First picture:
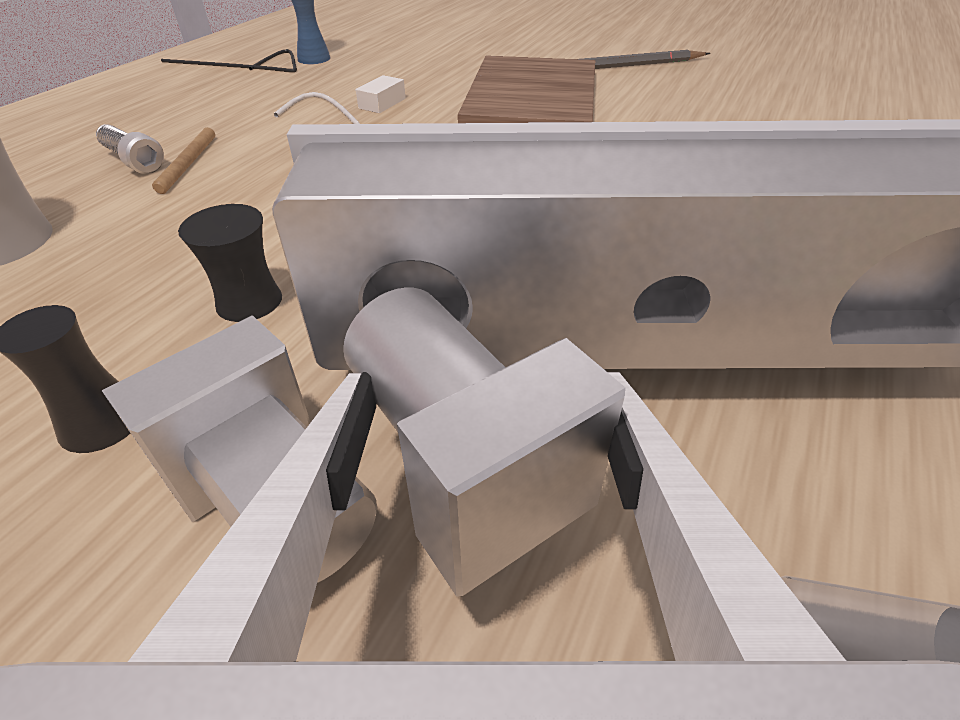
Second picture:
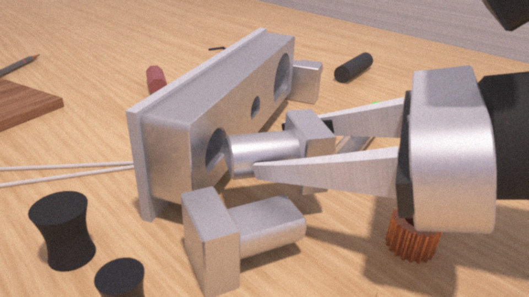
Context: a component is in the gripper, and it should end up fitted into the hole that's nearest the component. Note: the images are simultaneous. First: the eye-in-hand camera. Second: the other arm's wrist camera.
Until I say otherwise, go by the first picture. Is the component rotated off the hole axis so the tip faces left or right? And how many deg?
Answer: Left, 34 degrees
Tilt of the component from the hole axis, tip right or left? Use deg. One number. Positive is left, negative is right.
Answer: 34
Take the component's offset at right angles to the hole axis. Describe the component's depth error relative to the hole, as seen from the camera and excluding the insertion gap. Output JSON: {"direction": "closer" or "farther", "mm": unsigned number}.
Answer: {"direction": "farther", "mm": 1.2}
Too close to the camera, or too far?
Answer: Too far.
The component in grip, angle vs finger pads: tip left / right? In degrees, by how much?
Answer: Left, 35 degrees
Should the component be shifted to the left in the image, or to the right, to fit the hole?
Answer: It should be shifted to the right.
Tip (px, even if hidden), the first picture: x=392, y=332
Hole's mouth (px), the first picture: x=415, y=307
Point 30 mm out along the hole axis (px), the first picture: x=404, y=391
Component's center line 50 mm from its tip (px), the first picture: x=512, y=469
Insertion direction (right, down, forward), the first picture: [0.00, -0.70, 0.72]
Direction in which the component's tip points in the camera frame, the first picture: [-0.57, -0.57, 0.59]
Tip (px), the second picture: x=227, y=158
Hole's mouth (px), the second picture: x=216, y=151
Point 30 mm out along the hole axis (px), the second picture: x=263, y=161
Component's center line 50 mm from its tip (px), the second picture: x=307, y=150
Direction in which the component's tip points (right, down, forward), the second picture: [-0.96, 0.10, -0.25]
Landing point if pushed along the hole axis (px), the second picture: x=212, y=155
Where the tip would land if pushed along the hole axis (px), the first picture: x=396, y=308
